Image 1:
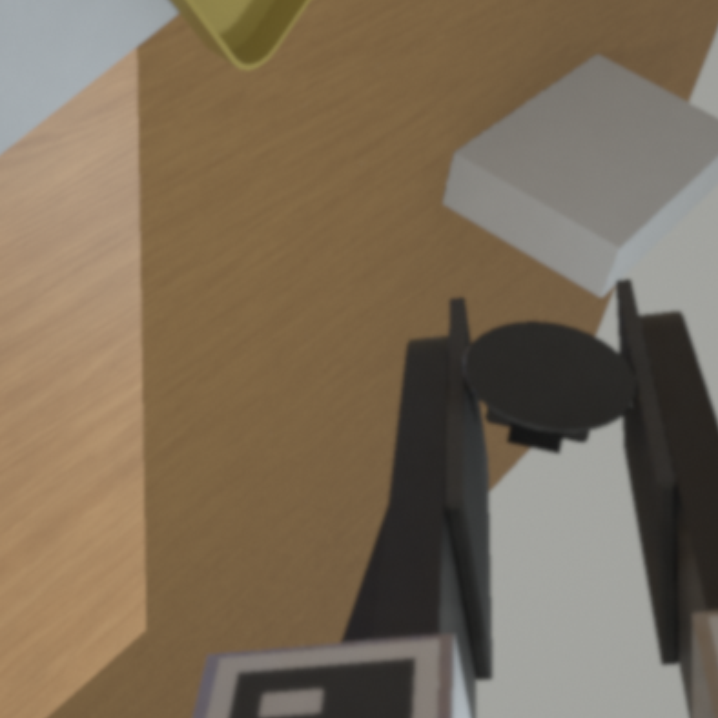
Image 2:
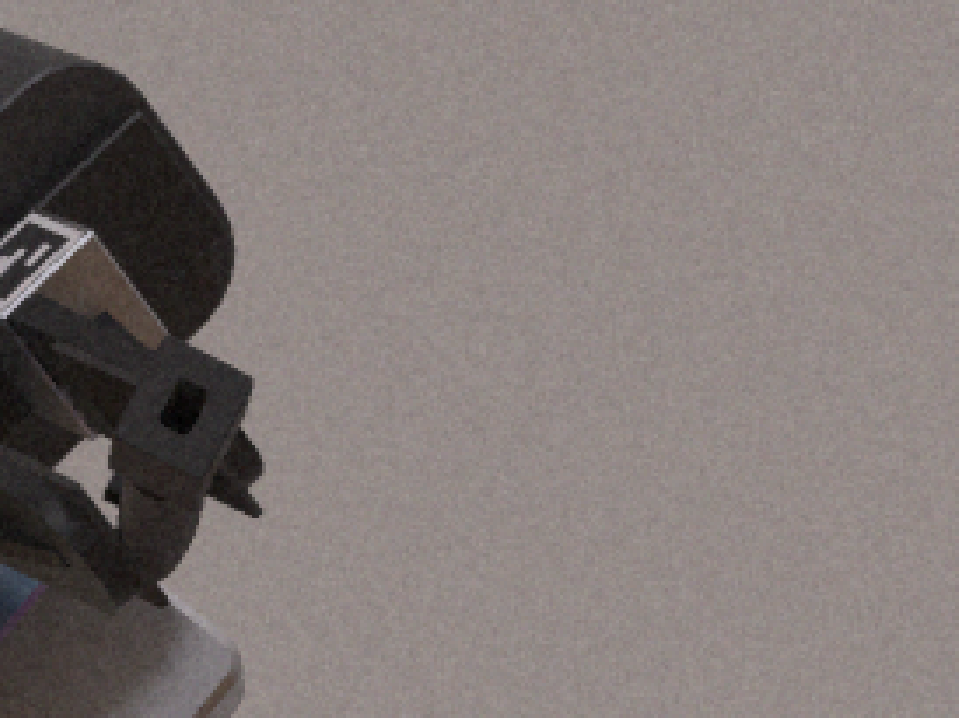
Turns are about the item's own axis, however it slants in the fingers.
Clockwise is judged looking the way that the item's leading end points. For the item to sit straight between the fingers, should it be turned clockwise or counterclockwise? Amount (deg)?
Counterclockwise, 18 degrees

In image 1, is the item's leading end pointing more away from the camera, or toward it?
Away

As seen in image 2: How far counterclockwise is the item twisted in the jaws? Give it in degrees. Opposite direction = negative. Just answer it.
18

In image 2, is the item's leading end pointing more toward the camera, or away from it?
Toward
